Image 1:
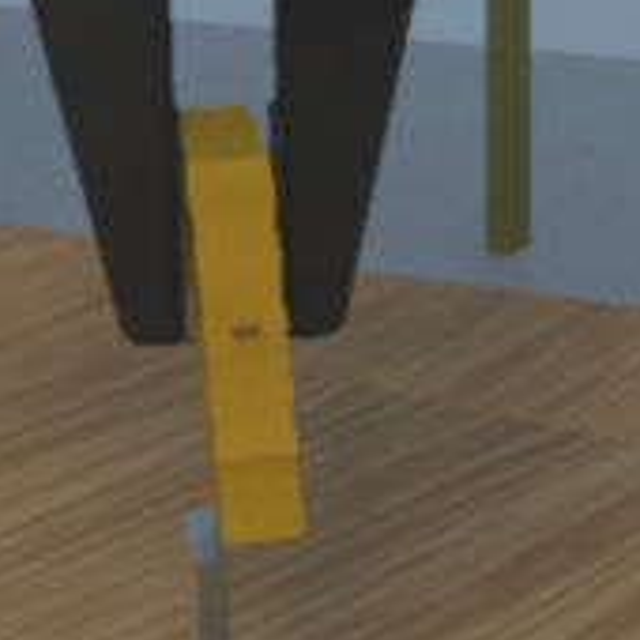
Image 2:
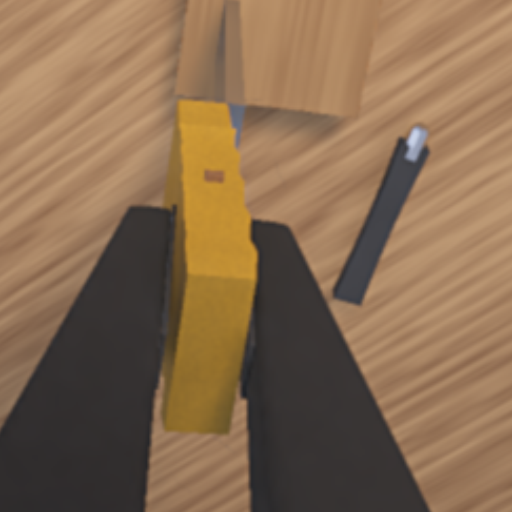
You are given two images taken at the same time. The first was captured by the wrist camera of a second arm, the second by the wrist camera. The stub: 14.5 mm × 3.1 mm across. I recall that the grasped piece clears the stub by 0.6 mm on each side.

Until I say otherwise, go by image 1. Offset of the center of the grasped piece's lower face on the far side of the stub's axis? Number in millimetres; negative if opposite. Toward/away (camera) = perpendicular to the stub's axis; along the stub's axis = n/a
1.8
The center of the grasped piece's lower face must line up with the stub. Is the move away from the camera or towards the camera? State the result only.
Towards
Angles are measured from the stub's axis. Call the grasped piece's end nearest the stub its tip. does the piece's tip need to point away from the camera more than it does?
no
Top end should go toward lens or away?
away
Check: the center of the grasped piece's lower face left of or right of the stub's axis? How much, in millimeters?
Right, 5.1 mm
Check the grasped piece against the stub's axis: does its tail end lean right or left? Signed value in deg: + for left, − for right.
4
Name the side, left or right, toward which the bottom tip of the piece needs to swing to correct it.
left
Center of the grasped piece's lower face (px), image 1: (255,505)
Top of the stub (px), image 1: (205,536)
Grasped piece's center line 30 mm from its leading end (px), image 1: (227,222)
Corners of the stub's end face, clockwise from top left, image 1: (185,513), (215,511), (227,561), (196,563)
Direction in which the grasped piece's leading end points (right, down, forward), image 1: [0.07, 0.94, 0.33]
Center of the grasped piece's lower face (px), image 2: (194,157)
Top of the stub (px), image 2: (228,144)
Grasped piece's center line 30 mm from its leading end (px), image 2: (204,296)
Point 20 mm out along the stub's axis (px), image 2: (230,229)
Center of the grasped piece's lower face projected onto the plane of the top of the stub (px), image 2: (195,148)
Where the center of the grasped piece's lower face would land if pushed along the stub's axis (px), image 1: (256,528)
